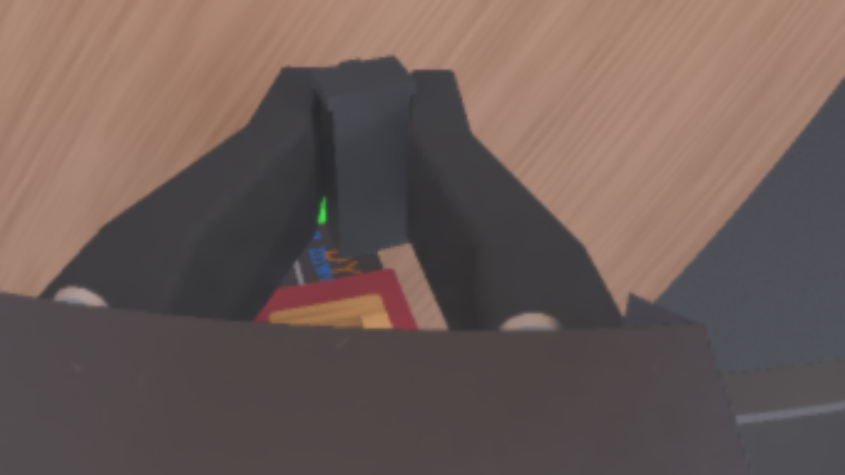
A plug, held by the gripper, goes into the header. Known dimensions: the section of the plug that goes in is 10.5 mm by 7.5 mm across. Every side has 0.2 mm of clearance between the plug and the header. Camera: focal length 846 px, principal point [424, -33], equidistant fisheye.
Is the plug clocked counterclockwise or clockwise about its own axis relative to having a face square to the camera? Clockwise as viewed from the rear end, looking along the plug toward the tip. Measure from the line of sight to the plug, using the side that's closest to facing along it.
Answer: counterclockwise

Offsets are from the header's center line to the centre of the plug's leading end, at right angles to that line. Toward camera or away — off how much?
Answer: 3 mm toward the camera.

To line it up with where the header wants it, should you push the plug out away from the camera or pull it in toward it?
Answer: Push out

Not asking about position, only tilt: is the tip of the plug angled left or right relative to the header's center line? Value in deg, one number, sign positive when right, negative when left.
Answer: 0

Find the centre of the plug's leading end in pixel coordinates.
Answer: [367, 237]

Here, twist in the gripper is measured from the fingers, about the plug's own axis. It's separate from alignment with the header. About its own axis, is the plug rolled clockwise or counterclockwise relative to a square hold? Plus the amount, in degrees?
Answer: counterclockwise, 24 degrees

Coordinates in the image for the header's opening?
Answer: [334, 337]

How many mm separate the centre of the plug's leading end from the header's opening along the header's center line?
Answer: 26 mm

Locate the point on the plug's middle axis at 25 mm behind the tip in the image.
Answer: [362, 91]

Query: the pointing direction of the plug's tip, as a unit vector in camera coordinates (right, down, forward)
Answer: [-0.01, 0.93, 0.36]

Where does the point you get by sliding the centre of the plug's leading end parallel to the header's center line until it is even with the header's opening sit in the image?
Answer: [372, 350]

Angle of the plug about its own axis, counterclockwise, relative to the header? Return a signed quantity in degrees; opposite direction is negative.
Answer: 5

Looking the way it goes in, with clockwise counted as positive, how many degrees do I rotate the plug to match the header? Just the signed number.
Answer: +5

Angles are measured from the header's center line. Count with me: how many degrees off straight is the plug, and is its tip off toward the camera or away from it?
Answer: 3 degrees, toward the camera.

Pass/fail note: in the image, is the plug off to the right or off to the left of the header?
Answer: Off to the right
